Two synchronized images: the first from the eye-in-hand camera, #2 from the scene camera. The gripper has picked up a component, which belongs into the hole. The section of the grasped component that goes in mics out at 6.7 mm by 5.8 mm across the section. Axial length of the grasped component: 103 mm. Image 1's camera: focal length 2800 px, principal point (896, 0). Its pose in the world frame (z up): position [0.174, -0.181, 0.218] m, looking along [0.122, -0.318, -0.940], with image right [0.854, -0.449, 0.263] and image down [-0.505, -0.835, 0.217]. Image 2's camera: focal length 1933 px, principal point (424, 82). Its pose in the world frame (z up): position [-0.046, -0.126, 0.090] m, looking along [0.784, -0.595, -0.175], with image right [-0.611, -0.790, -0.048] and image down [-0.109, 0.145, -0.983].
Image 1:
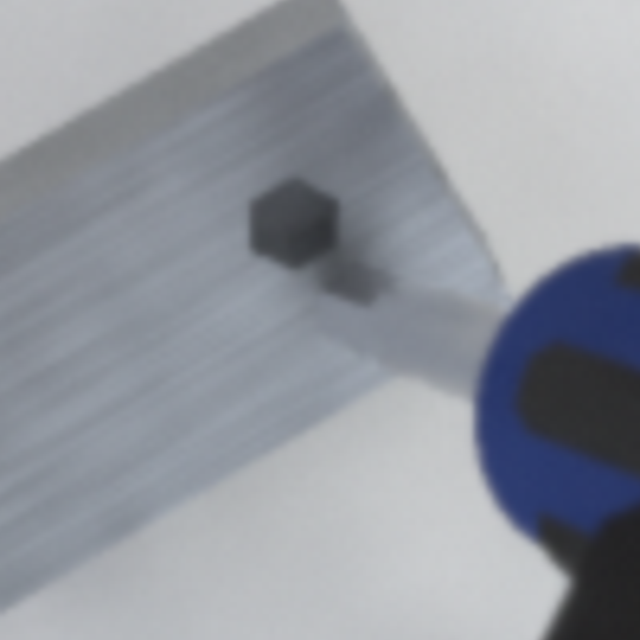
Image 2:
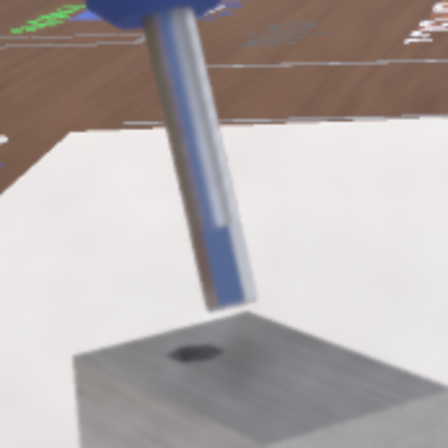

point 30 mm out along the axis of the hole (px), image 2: (177, 113)
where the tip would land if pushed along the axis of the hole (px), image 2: (235, 340)
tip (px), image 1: (353, 306)
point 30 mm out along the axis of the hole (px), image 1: (322, 362)
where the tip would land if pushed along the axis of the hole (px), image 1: (348, 288)
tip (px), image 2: (233, 307)
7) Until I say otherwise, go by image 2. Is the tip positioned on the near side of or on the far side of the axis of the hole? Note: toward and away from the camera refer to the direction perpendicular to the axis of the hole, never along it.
far side
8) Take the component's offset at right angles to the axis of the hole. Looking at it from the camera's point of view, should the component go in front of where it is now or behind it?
front
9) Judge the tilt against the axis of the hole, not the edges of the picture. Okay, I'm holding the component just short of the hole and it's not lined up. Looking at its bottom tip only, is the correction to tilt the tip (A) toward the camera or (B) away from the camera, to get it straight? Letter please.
B
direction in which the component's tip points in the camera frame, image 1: [-0.55, -0.05, 0.83]
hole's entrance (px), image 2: (195, 353)
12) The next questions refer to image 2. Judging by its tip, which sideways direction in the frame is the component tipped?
Right
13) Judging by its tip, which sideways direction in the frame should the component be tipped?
Left
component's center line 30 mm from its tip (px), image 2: (180, 75)
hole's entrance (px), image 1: (293, 224)
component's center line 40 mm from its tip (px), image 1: (612, 401)
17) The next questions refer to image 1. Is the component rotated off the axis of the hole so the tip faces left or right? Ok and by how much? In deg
left, 19.7°
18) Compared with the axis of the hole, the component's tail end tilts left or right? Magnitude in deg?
right, 19.7°
